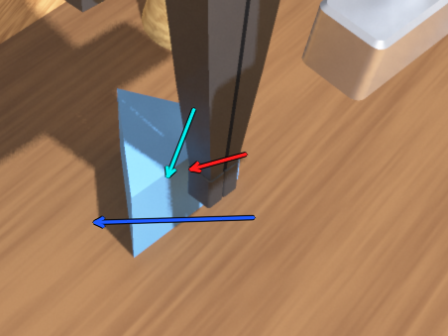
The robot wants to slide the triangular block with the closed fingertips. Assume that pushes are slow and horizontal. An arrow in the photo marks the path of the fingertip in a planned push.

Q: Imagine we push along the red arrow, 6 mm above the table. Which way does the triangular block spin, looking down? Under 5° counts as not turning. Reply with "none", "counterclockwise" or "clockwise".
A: clockwise
